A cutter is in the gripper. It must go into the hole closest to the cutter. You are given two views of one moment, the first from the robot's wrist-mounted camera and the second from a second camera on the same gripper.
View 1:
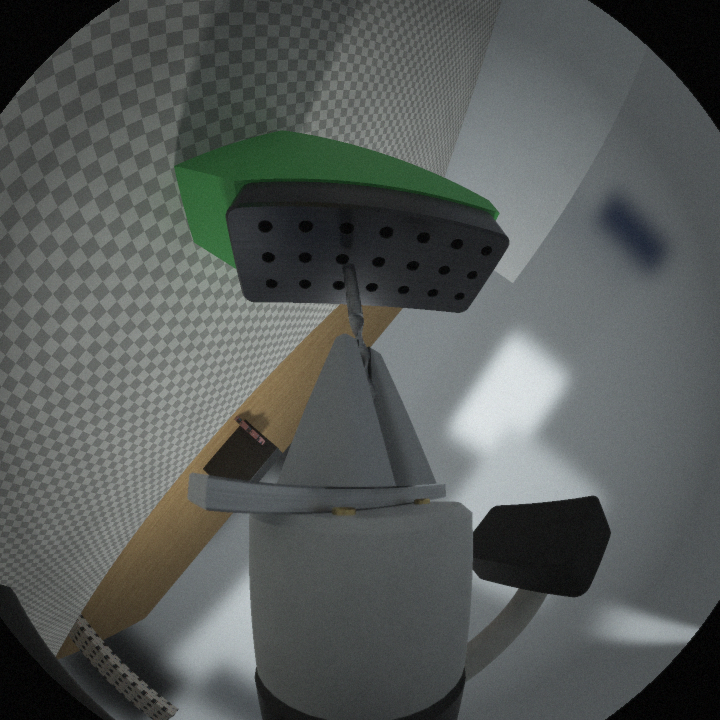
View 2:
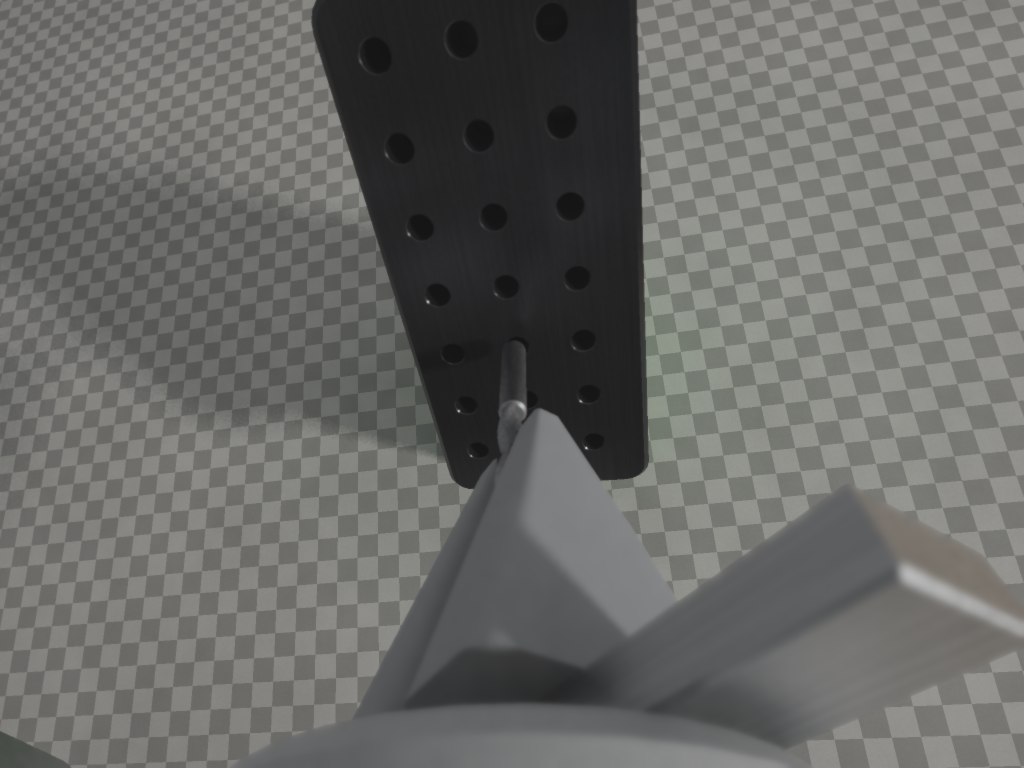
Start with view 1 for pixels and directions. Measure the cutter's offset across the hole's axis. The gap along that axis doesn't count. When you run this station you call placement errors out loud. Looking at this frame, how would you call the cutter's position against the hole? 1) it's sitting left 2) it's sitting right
2
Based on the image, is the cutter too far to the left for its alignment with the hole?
No
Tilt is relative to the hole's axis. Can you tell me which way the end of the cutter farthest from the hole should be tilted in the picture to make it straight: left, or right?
Left
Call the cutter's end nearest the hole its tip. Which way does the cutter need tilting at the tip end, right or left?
Right
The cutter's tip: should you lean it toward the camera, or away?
away
